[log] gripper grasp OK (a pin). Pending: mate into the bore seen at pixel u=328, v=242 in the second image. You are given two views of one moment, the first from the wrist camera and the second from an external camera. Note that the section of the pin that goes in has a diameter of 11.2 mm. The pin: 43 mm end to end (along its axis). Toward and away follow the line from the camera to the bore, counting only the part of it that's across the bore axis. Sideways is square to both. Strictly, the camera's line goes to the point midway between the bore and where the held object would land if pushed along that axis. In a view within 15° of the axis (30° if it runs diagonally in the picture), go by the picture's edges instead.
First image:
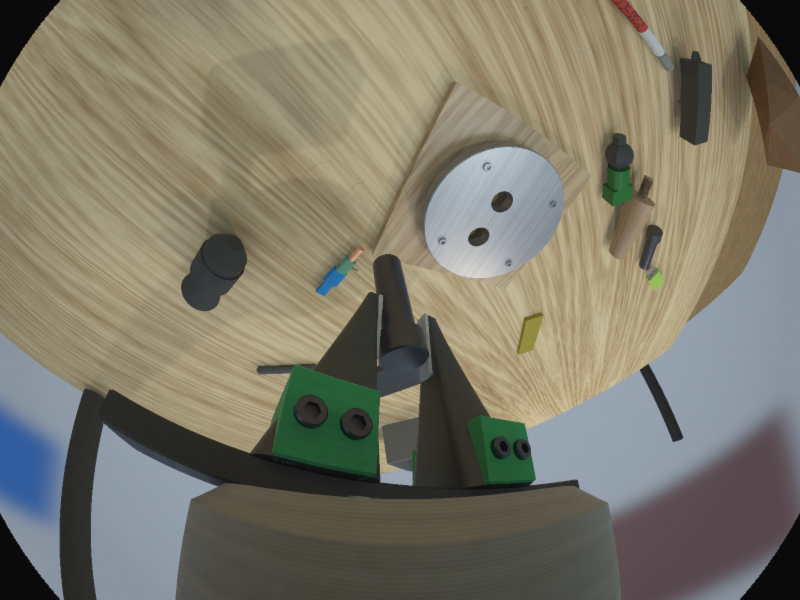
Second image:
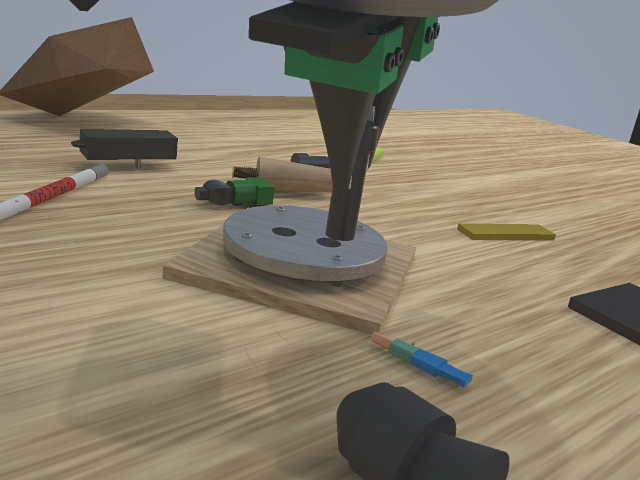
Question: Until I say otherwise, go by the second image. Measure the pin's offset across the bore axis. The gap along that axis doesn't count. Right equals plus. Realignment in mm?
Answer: -4.1 mm
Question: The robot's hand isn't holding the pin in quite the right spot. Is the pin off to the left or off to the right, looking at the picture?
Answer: It's off to the right.
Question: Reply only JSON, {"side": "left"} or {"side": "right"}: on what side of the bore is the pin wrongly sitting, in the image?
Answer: {"side": "right"}
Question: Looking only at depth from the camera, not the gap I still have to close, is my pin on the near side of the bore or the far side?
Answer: It's on the near side.
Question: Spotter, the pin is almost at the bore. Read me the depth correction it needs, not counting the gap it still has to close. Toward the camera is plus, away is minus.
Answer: -48.1 mm
